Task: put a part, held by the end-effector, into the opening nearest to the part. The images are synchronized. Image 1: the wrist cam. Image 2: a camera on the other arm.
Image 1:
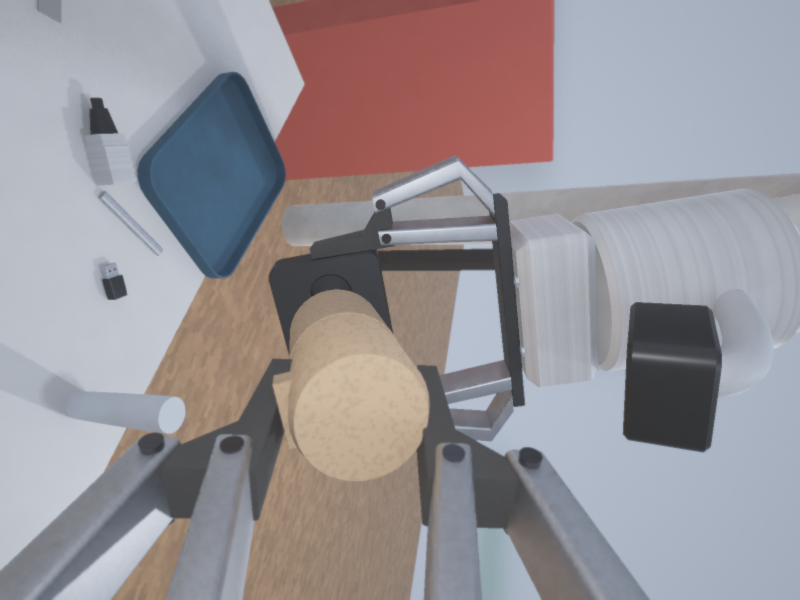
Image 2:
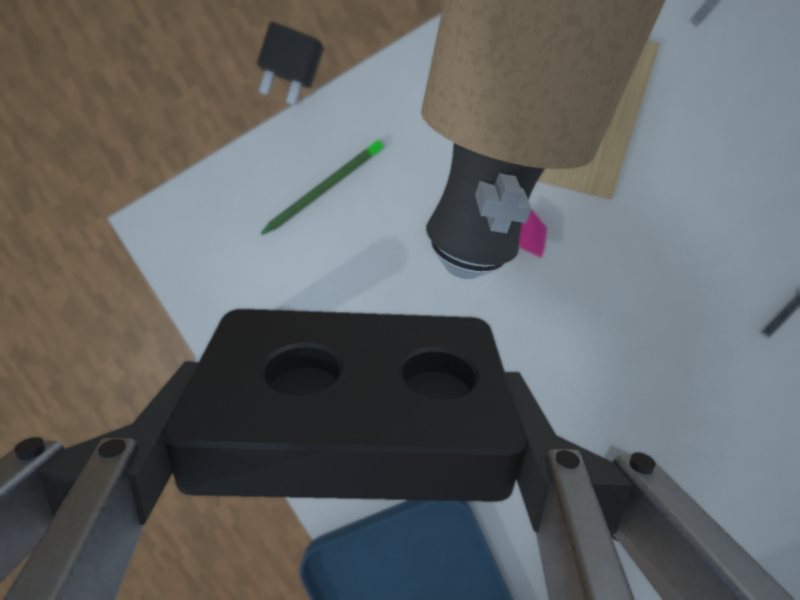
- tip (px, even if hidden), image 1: (330, 314)
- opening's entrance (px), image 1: (331, 294)
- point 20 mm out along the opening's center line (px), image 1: (329, 310)
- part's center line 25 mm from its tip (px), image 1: (335, 330)
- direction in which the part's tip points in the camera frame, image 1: [-0.20, -0.19, 0.96]
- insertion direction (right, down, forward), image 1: [-0.09, -0.33, 0.94]
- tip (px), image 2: (462, 267)
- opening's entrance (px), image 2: (439, 371)
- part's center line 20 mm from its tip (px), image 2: (490, 182)
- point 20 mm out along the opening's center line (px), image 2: (447, 302)
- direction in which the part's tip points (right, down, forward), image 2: [-0.18, 0.77, 0.62]
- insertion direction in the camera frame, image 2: [-0.05, 0.85, 0.52]
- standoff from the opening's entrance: 29.8 mm
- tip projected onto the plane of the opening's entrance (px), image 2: (447, 374)
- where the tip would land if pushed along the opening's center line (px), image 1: (332, 290)
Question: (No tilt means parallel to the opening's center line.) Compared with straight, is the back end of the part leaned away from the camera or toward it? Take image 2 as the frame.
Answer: Toward the camera
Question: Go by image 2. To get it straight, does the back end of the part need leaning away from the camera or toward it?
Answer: Away from the camera
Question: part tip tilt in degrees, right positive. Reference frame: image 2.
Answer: -8
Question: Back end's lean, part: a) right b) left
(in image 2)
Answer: a
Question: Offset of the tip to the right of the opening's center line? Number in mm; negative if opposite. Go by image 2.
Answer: 2.1
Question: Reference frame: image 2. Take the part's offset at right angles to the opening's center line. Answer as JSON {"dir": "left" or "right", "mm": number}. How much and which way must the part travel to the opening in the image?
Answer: {"dir": "left", "mm": 2.1}
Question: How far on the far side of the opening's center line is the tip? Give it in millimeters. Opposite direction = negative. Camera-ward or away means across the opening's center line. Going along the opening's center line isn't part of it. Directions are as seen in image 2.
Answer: -0.8
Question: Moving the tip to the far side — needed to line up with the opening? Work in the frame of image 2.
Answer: yes
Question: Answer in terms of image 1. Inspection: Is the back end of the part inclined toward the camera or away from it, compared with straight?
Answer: The back end is inclined 9° toward the camera.
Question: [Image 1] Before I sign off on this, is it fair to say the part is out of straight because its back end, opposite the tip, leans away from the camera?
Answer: No
